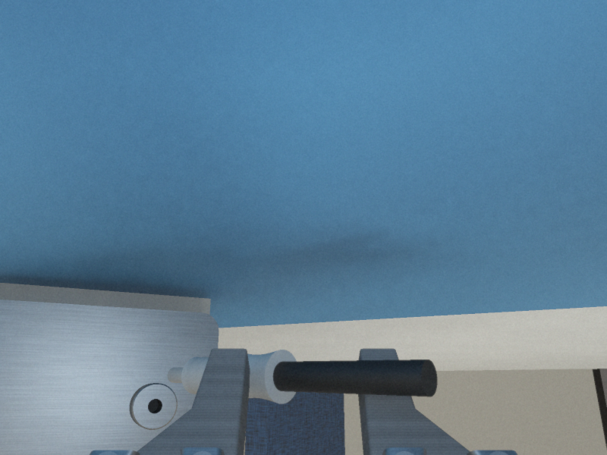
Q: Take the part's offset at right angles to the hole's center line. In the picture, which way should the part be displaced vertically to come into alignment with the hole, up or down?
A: Down
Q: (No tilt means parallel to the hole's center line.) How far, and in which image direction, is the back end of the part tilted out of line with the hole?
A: 27° to the right
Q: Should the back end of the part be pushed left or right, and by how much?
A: Left, 27°
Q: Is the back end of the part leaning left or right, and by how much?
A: Right, 27°
